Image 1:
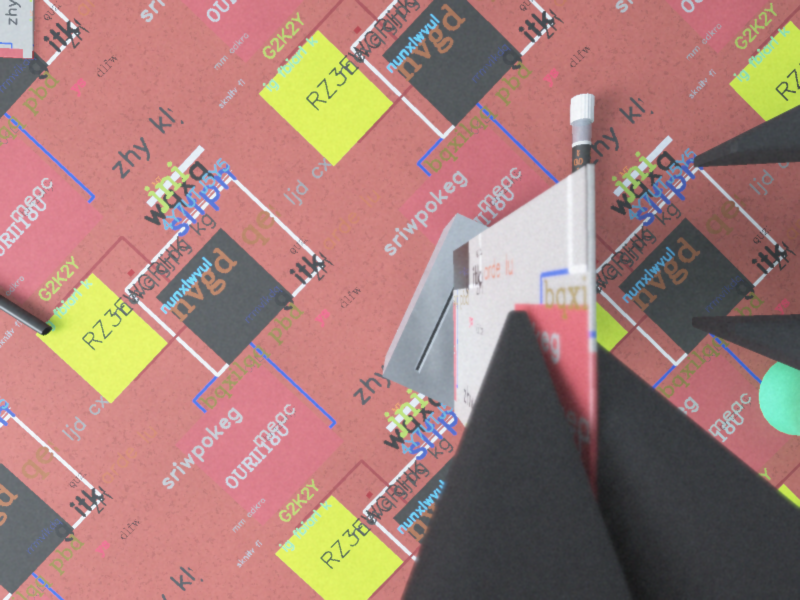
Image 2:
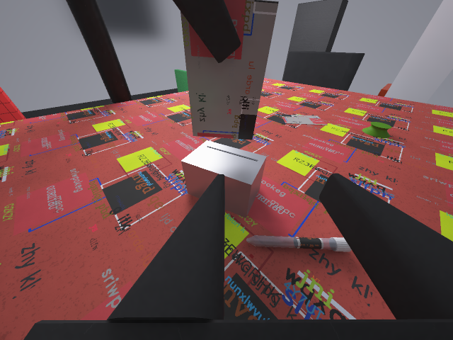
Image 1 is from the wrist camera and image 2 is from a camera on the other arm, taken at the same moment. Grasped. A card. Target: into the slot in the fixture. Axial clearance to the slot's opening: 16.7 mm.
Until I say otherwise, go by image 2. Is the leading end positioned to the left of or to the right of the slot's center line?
Left
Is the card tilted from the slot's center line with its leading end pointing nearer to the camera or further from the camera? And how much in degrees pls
Further, 3 degrees
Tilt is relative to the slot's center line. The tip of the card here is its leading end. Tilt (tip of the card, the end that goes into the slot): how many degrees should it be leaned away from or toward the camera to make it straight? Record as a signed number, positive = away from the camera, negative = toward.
-3°
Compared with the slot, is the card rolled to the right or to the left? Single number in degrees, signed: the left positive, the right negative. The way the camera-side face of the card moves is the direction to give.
-25
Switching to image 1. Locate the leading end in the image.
(455, 331)
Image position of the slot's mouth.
(446, 305)
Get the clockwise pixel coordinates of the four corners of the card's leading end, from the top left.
(453, 255), (455, 255), (457, 407), (454, 407)
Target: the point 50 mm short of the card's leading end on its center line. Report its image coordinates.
(501, 349)
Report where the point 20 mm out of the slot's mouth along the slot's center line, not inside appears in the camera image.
(454, 308)
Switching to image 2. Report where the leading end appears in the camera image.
(222, 137)
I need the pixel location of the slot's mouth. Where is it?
(230, 153)
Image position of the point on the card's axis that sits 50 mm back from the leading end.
(225, 74)
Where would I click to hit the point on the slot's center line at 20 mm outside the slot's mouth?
(231, 134)
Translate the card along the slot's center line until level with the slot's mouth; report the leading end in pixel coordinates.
(222, 153)
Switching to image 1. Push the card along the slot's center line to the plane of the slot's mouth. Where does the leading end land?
(448, 326)
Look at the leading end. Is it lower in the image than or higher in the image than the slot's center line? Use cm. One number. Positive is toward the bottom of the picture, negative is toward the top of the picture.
+0.79
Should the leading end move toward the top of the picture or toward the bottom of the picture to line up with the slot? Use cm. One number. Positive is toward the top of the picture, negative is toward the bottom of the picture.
+0.79
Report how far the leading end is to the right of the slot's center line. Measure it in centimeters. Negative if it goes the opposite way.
+0.07
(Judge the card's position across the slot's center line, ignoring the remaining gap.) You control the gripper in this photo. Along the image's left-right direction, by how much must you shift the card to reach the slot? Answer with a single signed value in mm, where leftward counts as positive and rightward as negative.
+0.7 mm
